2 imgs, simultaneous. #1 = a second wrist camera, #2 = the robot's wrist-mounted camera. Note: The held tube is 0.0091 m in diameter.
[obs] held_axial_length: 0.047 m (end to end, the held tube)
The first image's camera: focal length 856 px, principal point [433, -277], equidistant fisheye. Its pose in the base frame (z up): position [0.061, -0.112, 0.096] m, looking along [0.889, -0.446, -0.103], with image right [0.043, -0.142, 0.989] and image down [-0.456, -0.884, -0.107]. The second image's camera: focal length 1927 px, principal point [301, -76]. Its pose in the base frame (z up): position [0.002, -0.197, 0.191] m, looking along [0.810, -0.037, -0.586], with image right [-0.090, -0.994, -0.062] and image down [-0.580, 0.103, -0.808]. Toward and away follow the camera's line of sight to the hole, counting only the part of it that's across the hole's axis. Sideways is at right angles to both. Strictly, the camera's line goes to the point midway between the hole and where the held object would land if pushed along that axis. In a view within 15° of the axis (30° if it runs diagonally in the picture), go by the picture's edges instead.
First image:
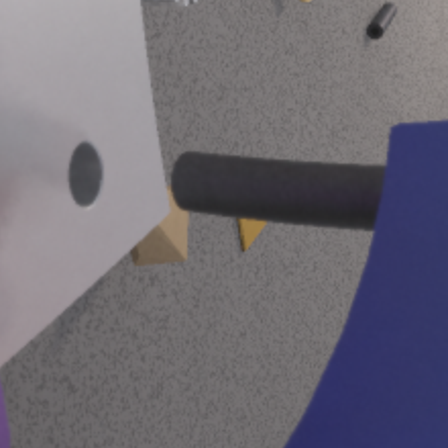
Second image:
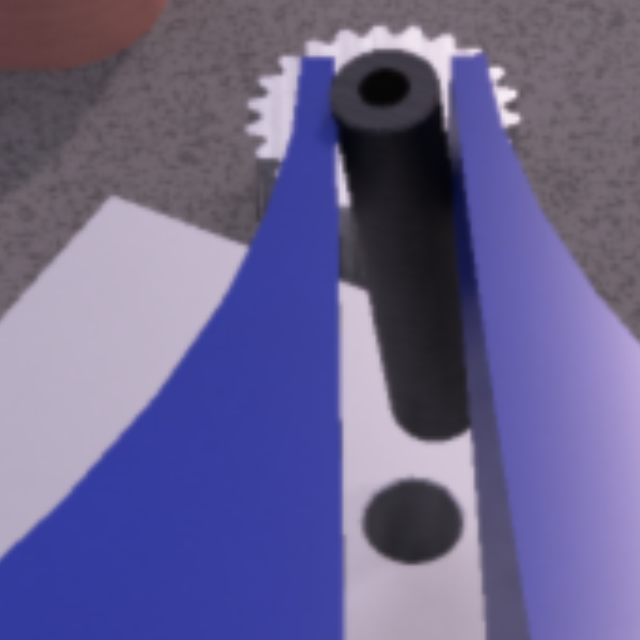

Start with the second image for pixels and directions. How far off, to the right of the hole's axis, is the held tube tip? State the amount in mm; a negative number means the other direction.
3
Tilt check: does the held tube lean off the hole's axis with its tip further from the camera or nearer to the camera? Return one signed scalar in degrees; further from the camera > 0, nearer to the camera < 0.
8.1
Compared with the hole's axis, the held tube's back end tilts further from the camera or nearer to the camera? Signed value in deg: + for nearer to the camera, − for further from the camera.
8.1
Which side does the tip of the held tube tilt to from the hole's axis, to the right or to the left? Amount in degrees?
right, 4.3°
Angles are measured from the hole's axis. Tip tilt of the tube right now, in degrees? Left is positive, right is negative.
-4.3°
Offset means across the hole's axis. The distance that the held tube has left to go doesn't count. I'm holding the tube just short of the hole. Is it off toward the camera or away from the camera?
It's off away from the camera.
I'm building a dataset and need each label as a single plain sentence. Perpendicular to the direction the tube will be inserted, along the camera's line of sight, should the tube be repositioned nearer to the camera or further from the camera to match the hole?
It should be repositioned nearer to the camera.
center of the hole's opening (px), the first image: [86, 175]
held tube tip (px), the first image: [188, 181]
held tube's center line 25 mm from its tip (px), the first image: [347, 196]
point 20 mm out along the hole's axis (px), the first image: [210, 184]
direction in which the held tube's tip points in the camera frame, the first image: [-0.96, 0.13, 0.26]
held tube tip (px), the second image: [436, 400]
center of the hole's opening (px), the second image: [412, 520]
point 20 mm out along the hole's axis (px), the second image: [406, 387]
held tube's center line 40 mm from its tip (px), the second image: [392, 139]
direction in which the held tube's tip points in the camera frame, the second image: [0.14, 0.71, 0.69]
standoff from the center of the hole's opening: 15 mm
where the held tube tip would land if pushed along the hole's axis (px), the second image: [439, 497]
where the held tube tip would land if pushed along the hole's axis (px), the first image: [99, 174]
